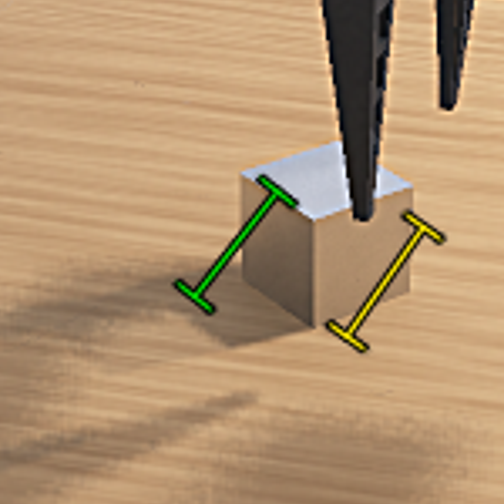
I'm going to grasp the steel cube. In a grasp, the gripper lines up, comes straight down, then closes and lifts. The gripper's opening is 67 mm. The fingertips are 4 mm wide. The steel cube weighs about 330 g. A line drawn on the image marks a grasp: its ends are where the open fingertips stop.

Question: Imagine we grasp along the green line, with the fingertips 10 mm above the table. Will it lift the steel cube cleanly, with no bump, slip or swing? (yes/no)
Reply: no
